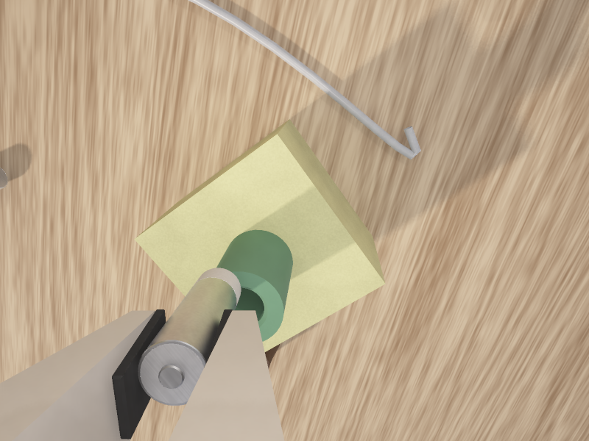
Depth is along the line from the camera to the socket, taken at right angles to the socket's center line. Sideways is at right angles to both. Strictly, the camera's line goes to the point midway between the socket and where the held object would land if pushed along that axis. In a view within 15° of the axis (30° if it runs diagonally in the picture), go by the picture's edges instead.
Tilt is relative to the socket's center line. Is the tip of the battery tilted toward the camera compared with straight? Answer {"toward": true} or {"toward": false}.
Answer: {"toward": false}
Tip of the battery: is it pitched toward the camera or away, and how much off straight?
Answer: Away, 11°
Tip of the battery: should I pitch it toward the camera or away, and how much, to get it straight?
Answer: Toward, 11°
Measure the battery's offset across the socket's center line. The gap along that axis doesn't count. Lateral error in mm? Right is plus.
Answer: -9.4 mm
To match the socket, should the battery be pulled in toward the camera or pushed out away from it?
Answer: Pushed out
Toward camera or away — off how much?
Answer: 5.8 mm toward the camera.
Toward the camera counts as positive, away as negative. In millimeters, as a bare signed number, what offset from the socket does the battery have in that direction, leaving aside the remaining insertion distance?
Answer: 5.8
